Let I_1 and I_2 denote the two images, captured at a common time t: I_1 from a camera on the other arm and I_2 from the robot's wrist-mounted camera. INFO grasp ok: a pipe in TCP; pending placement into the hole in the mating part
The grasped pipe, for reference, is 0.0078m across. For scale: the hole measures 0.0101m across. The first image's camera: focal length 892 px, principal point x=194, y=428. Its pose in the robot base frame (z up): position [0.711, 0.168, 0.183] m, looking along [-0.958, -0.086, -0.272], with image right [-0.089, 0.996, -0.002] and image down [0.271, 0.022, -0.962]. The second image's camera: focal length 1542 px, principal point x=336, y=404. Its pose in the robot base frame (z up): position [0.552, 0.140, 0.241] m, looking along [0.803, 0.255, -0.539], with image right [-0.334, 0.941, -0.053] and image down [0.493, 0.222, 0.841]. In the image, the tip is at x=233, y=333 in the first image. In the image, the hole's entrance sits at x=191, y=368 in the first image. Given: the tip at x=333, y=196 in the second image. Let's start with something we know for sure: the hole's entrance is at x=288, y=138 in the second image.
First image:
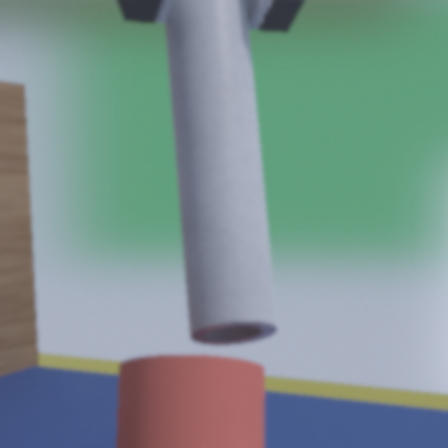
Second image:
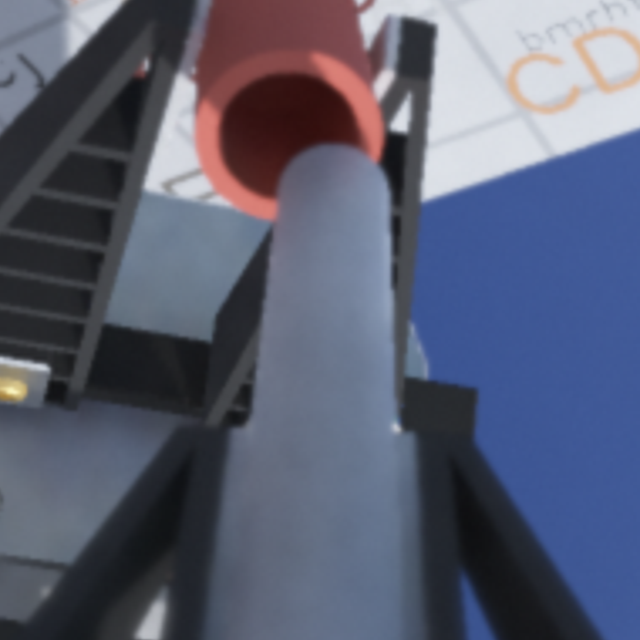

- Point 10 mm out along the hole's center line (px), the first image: x=194, y=261
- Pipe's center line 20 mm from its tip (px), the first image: x=215, y=124
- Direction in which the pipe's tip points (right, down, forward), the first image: [0.08, 0.98, -0.16]
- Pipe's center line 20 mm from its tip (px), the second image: x=327, y=335
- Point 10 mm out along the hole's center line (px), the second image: x=295, y=208
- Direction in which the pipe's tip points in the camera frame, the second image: [0.02, -0.53, 0.85]
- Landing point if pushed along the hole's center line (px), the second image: x=330, y=177
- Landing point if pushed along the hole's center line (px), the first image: x=233, y=364
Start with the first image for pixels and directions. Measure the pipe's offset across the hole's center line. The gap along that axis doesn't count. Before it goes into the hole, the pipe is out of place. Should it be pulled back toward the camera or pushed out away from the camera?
Pushed out
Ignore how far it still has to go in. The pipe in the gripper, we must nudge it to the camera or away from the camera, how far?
Away from the camera, 2.3 mm.
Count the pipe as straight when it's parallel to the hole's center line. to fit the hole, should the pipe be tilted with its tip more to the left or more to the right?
left
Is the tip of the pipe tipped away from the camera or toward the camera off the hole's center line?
Toward
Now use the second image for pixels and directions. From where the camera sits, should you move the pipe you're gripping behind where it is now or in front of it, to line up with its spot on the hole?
In front
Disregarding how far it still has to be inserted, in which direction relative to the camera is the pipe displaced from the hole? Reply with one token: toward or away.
away
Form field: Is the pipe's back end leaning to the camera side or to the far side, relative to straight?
The back end leans 5.0° to the camera side.
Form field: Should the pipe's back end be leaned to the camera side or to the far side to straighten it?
The back end should be leaned 5.0° to the far side.
